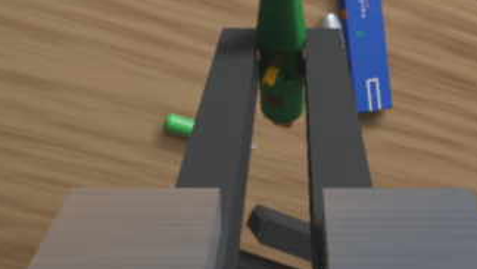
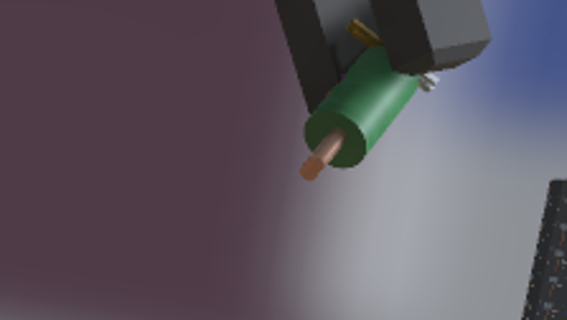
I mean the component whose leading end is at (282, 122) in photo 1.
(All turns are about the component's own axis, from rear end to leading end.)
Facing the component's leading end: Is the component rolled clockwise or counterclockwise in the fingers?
Counterclockwise
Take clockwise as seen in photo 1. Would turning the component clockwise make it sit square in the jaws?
No
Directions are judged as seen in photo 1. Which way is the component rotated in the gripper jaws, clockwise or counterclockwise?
Clockwise
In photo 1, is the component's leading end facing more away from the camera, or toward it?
Away
